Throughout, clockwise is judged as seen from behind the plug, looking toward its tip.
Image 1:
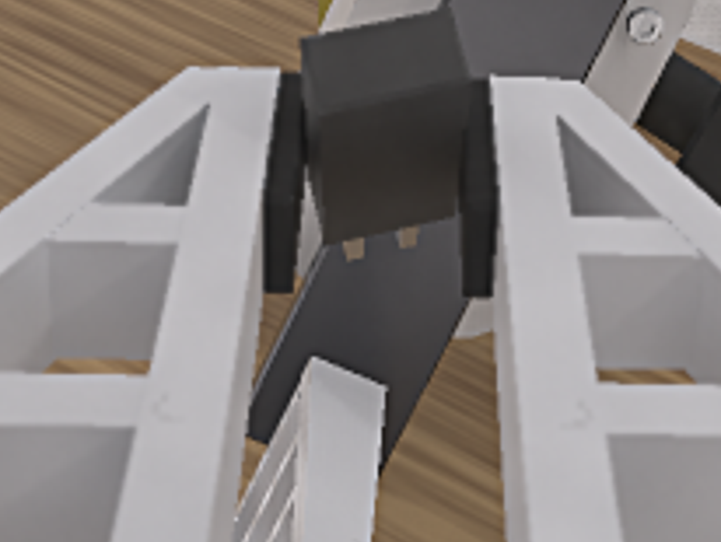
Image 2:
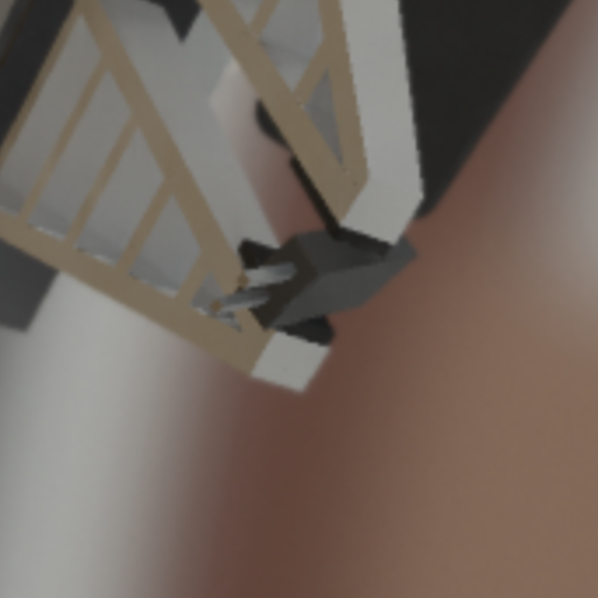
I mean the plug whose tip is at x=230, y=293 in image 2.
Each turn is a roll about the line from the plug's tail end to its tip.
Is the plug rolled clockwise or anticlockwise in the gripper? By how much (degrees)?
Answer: anticlockwise, 15°
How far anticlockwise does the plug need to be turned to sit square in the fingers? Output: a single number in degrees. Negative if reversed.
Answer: -15
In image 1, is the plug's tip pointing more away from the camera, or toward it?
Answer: away
